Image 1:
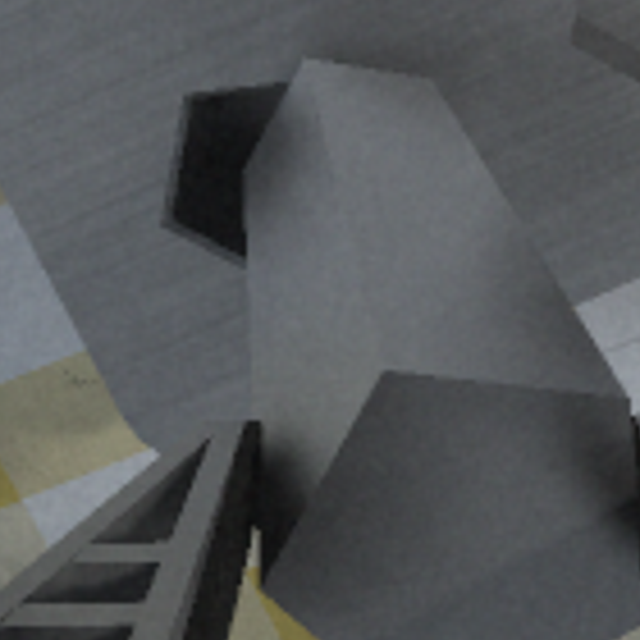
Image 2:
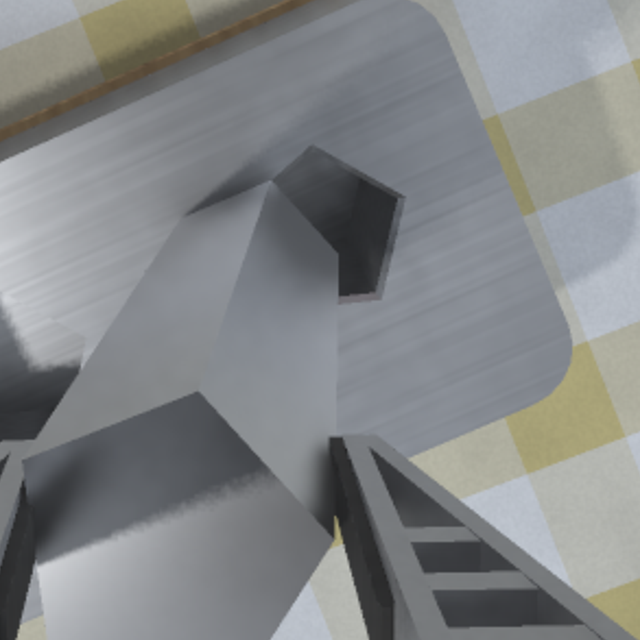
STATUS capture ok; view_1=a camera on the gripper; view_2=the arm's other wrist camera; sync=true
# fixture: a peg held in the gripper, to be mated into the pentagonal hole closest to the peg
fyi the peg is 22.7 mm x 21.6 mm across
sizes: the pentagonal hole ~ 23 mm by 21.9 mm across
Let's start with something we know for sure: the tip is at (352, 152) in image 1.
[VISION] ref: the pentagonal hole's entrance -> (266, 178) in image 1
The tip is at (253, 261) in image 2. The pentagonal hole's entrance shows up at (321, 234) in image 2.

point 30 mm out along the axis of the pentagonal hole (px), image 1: (227, 278)
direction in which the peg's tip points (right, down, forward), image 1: [-0.17, -0.17, 0.97]
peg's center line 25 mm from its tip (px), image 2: (236, 317)
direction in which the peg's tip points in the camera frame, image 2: [0.13, -0.12, 0.98]
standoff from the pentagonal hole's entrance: 2 mm
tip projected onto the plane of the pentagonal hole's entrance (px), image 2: (253, 257)
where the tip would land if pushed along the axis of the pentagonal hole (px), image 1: (352, 148)
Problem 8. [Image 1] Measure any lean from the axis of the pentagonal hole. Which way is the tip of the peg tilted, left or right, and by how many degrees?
Left, 8 degrees
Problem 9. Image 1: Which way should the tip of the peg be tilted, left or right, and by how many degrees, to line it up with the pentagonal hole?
Right, 8 degrees
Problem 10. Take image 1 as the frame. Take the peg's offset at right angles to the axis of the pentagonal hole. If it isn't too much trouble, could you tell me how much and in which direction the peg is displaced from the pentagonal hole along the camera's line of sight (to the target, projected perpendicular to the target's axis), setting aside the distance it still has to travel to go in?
6 mm toward the camera
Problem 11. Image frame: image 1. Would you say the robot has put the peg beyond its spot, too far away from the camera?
No
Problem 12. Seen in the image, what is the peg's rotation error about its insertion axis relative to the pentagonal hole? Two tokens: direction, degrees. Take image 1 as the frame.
clockwise 18
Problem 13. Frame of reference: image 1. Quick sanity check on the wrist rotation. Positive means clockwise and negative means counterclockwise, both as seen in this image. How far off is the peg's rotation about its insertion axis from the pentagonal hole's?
18°
